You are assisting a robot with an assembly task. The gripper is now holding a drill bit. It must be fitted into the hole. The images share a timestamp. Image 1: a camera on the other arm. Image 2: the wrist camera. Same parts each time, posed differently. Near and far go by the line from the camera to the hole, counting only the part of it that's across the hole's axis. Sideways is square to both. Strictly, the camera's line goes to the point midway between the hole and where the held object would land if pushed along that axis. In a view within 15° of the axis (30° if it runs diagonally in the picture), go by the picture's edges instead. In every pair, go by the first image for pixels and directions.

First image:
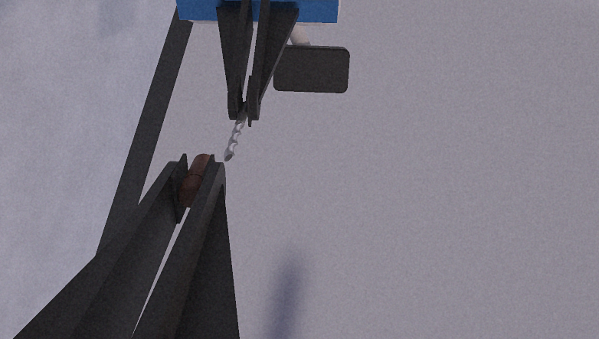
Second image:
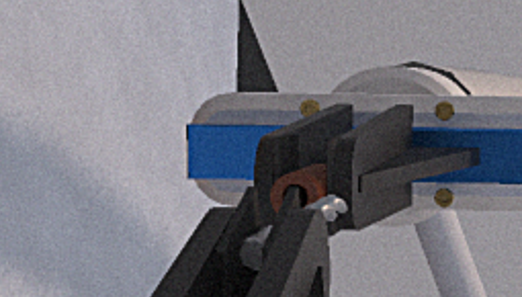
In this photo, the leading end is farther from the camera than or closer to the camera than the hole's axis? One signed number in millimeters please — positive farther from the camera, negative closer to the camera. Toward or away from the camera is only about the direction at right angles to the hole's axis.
-3

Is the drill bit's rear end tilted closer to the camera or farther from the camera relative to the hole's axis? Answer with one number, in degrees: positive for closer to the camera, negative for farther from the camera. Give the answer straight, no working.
0

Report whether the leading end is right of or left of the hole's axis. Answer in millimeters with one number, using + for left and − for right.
-7
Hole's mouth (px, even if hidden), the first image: (204, 163)
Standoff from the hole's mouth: 4 mm

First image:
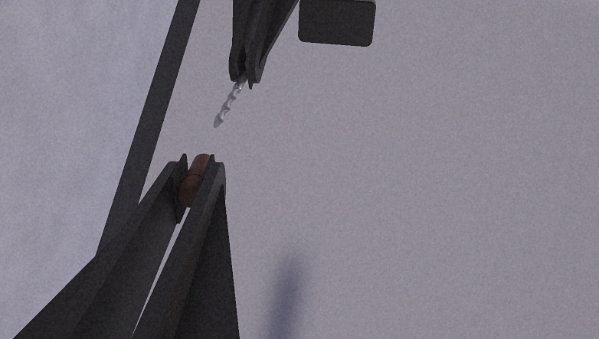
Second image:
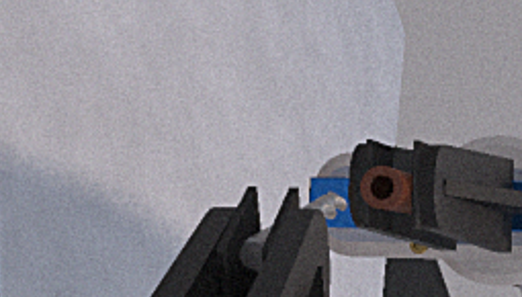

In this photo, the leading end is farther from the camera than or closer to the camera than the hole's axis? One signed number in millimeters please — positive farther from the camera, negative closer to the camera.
-4

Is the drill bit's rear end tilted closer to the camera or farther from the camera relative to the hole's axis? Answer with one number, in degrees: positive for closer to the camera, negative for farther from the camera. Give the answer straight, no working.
11

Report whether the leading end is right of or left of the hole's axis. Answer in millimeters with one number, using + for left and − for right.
2
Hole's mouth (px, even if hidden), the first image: (204, 163)
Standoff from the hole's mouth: 28 mm

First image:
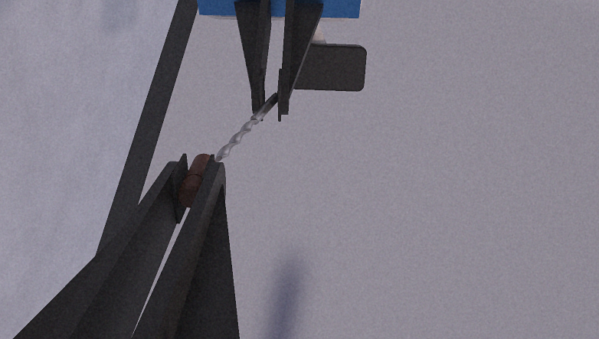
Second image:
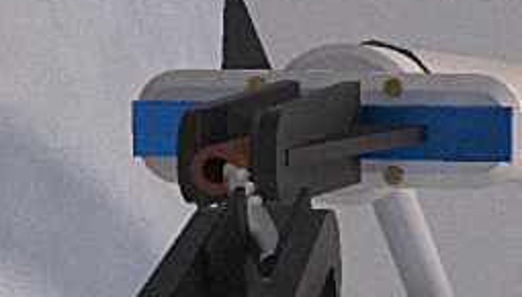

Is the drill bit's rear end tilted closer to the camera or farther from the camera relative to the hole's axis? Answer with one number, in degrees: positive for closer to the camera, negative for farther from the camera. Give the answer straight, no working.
13

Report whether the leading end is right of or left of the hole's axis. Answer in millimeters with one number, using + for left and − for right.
-4
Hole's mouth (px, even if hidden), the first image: (204, 163)
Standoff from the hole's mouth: 4 mm
